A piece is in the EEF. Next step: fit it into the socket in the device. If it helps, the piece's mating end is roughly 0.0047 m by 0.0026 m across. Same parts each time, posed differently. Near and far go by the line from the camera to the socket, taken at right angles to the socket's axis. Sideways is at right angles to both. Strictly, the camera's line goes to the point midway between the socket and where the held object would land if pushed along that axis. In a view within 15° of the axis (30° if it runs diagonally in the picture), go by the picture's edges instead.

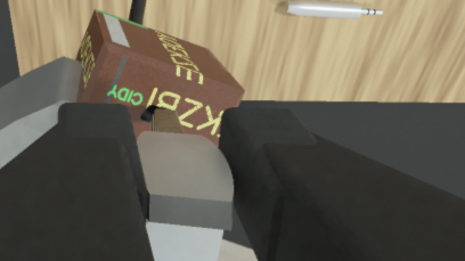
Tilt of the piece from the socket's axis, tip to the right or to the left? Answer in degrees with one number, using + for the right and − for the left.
3
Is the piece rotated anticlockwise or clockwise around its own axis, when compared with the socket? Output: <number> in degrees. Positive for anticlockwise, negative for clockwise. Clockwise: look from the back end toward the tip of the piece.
19
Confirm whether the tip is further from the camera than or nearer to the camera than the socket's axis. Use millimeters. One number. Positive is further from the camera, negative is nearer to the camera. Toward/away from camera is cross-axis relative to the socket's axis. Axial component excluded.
-1.2
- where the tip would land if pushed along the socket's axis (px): [161, 107]

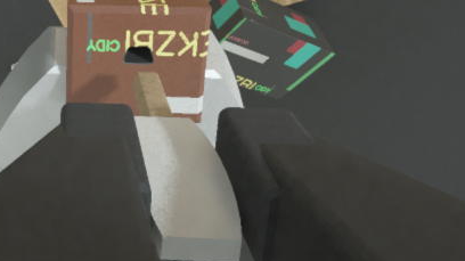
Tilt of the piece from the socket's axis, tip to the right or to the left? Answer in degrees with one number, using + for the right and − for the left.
0
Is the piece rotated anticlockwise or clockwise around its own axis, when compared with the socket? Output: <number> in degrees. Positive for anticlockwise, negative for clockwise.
0
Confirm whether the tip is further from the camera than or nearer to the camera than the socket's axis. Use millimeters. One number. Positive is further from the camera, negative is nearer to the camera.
0.0
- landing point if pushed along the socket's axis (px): [138, 55]

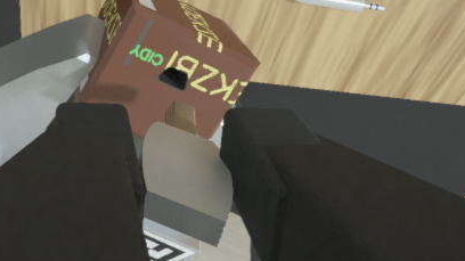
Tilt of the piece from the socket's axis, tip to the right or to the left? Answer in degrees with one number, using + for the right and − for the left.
6
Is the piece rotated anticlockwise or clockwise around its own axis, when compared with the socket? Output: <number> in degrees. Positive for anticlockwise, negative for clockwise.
11
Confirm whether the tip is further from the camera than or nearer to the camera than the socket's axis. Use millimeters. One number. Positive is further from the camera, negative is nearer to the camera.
0.8
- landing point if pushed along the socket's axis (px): [170, 83]

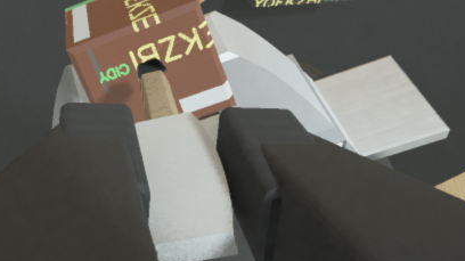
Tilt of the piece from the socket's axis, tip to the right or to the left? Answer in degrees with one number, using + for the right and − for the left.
2
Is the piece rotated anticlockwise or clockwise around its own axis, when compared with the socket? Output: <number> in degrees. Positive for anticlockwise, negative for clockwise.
-7
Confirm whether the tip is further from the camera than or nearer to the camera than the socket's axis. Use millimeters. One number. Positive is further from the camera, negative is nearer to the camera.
-3.8
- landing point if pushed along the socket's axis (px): [142, 51]

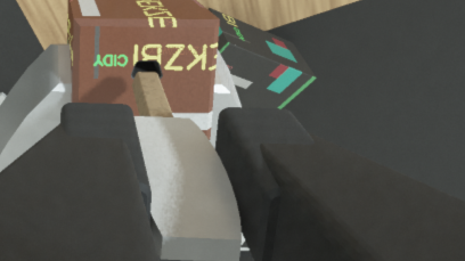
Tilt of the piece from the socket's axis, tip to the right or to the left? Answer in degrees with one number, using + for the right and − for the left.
4
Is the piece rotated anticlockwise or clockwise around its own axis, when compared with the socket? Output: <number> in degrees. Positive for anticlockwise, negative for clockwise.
0
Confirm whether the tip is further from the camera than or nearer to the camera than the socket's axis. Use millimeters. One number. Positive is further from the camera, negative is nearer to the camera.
-1.7
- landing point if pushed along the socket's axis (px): [138, 64]

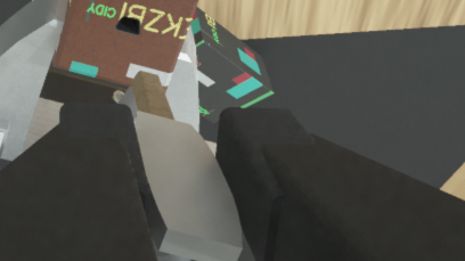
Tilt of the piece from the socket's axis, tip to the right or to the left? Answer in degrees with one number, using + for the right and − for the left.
0
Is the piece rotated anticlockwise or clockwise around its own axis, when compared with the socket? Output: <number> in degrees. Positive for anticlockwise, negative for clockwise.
0
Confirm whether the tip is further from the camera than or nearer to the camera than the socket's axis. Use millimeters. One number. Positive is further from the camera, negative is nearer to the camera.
0.0
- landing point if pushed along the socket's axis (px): [129, 25]

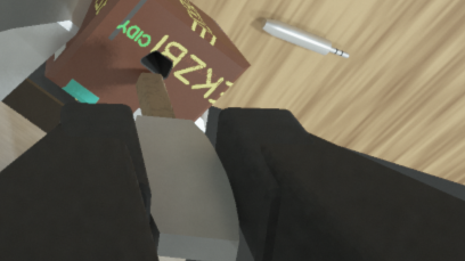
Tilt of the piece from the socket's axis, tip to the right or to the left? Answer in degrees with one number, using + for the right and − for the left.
1
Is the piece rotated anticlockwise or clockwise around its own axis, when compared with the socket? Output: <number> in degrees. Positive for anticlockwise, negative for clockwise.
34
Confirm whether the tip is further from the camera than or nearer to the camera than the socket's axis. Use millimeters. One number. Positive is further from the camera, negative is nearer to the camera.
1.4
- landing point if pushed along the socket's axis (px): [148, 75]

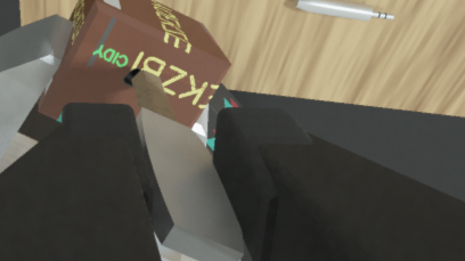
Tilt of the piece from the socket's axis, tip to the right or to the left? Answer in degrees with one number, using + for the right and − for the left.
-1
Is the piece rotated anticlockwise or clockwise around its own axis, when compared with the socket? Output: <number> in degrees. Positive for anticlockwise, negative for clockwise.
1
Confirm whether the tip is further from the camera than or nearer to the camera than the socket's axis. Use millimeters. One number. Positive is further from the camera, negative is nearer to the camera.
-1.5
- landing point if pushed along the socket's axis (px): [145, 71]
